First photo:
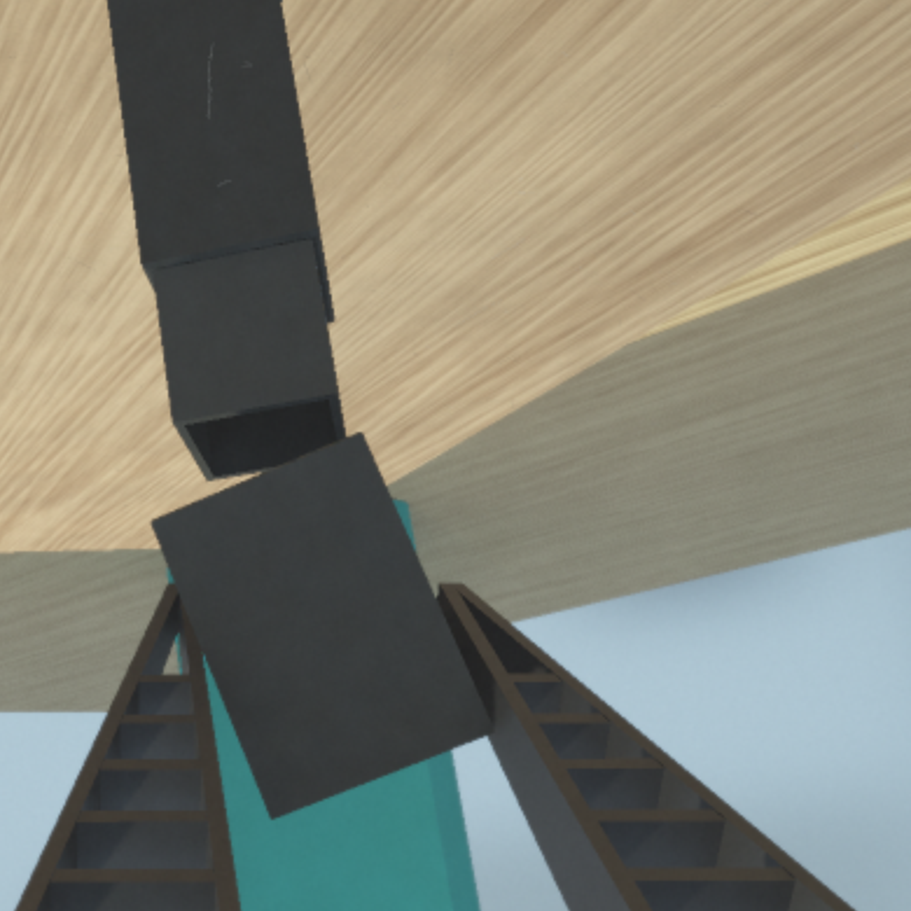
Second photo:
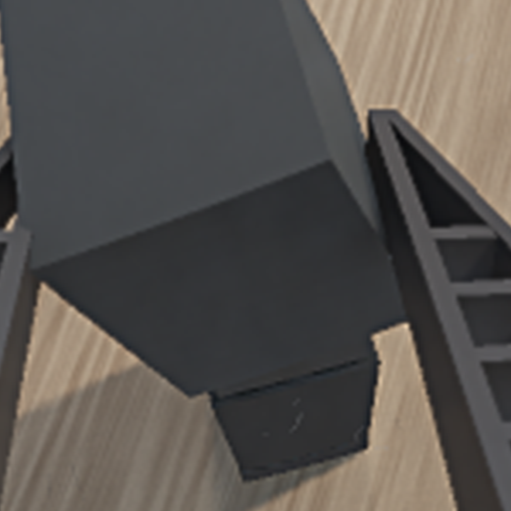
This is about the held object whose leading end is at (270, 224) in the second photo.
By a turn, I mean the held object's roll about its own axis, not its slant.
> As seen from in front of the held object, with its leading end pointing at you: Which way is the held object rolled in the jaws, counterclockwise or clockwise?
Clockwise
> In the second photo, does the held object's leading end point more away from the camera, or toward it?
Away
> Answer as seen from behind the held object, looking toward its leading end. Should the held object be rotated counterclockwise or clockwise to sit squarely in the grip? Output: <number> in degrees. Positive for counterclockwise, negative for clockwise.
-12
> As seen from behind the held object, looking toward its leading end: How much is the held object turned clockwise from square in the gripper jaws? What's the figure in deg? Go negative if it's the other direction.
-12
